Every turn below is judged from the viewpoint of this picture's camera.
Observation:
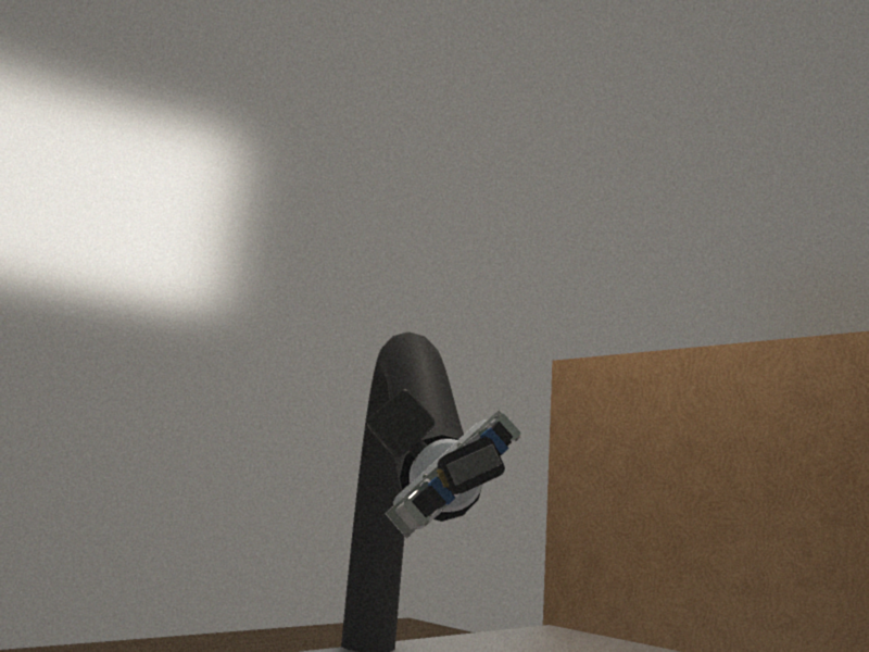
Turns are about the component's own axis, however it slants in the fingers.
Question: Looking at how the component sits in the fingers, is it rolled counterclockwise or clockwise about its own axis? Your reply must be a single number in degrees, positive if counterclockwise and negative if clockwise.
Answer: -18
